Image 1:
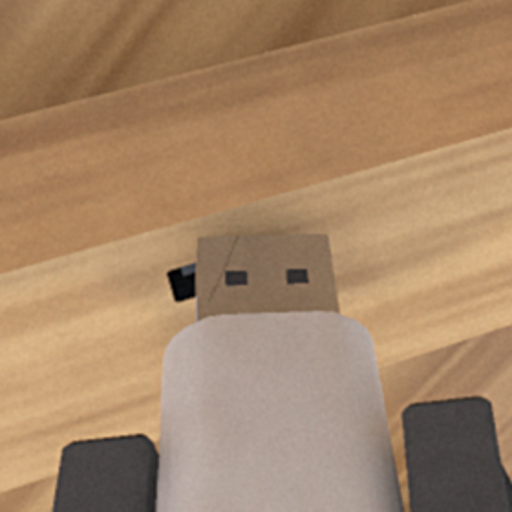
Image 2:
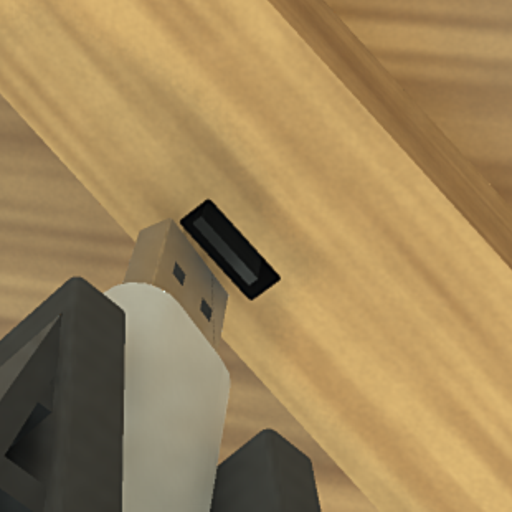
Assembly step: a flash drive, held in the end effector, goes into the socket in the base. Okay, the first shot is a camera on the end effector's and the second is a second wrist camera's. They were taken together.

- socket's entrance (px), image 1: [234, 268]
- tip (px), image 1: [262, 252]
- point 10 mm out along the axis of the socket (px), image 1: [256, 354]
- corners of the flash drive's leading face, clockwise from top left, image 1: [197, 234], [328, 231], [324, 269], [196, 272]
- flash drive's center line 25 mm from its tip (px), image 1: [279, 491]
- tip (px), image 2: [184, 262]
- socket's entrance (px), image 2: [229, 250]
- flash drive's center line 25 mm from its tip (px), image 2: [136, 453]
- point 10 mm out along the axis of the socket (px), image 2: [216, 298]
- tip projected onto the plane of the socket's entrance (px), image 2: [188, 251]
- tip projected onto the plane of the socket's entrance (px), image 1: [256, 233]
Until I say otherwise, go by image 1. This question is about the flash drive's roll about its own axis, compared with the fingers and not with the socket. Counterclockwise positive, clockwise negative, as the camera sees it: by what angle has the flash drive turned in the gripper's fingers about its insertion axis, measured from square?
-11.1°
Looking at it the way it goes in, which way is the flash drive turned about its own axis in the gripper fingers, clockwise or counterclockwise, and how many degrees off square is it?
11.1° clockwise
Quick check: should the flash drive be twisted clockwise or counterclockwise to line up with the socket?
counterclockwise
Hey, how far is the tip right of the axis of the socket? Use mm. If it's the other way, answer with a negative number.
3
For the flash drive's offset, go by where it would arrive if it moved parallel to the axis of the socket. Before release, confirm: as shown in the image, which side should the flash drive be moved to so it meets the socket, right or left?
Left
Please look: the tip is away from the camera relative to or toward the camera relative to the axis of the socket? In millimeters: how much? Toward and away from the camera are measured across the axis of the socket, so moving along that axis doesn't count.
toward, 4 mm
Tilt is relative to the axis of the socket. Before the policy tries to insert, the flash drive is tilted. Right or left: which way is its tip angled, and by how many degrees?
Right, 8.4 degrees
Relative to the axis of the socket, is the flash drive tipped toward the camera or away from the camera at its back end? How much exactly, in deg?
toward, 8.1 deg
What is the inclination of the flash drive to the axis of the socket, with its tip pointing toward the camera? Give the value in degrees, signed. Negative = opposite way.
-8.1
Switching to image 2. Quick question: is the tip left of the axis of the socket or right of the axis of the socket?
left
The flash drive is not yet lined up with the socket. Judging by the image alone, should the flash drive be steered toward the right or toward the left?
Toward the right
